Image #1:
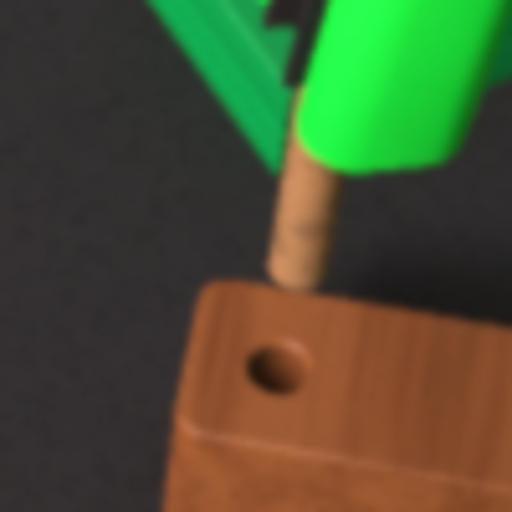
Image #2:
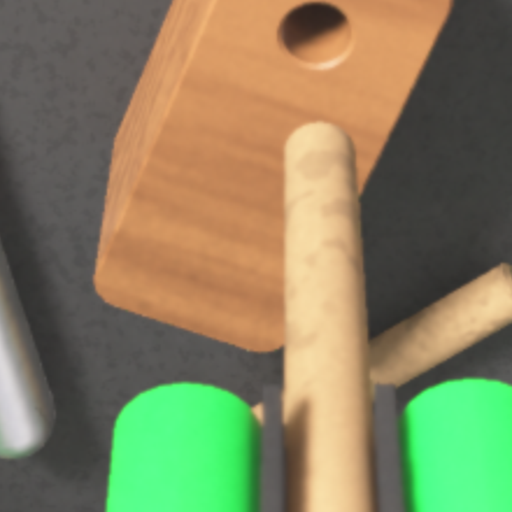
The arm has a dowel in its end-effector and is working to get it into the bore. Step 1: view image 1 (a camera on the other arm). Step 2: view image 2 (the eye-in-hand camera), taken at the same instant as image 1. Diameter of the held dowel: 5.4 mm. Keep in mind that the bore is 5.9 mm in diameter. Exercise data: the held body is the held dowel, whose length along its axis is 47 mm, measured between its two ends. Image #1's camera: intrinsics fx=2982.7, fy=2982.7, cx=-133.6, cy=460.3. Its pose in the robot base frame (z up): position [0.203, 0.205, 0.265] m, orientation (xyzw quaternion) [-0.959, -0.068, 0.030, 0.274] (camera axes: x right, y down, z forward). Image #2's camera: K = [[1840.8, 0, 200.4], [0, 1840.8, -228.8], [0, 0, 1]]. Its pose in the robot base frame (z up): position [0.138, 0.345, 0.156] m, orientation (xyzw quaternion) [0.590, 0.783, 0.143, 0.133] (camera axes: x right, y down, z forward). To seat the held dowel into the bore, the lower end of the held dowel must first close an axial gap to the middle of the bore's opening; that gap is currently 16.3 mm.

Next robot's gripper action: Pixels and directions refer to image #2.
It's lined up and straight, so push it straight in.
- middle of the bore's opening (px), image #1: (278, 367)
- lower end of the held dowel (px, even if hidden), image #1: (298, 269)
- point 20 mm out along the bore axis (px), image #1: (299, 246)
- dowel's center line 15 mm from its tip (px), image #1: (315, 171)
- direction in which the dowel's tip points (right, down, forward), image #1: [0.02, 0.53, 0.85]
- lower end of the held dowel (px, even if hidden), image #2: (319, 148)
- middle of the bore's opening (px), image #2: (316, 35)
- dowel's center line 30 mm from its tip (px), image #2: (329, 430)
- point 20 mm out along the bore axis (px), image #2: (321, 174)
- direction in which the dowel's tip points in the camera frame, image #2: [0.04, -0.38, 0.92]
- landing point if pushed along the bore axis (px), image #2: (316, 37)
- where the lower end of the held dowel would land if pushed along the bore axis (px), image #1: (281, 367)

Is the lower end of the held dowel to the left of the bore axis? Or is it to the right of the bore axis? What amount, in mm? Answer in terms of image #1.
right, 0.2 mm

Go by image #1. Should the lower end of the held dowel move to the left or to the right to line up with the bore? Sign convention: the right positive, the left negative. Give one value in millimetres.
-0.2
